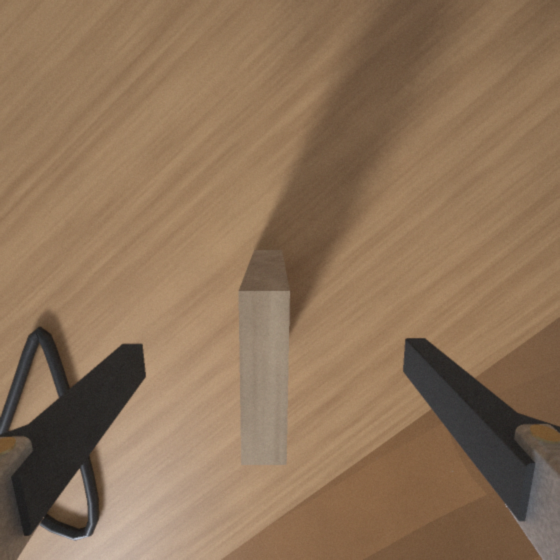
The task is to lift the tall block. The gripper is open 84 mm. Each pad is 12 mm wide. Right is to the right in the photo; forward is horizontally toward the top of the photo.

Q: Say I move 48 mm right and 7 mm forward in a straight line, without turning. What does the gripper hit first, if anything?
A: The tall block
